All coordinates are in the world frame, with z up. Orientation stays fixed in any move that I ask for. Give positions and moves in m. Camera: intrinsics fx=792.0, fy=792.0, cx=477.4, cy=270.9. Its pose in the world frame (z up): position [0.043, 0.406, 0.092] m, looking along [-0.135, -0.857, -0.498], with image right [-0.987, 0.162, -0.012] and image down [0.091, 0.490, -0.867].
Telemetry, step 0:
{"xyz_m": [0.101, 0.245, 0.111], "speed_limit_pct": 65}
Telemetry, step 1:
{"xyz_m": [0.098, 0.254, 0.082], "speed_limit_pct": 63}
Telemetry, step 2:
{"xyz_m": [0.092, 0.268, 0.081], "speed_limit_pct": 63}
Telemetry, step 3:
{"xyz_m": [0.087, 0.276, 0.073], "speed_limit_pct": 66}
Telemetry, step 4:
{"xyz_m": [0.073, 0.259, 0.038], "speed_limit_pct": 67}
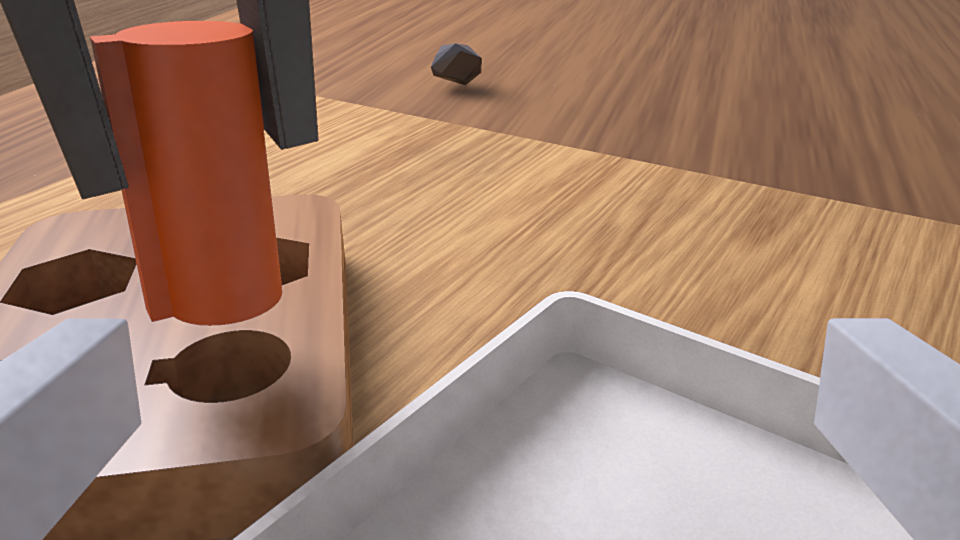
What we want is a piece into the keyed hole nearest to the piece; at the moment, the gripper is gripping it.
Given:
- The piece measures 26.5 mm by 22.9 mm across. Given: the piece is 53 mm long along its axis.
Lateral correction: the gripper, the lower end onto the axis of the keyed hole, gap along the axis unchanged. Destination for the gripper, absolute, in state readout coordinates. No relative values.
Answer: [0.075, 0.260, 0.038]
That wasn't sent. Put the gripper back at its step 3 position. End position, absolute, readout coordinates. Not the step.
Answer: [0.087, 0.276, 0.073]
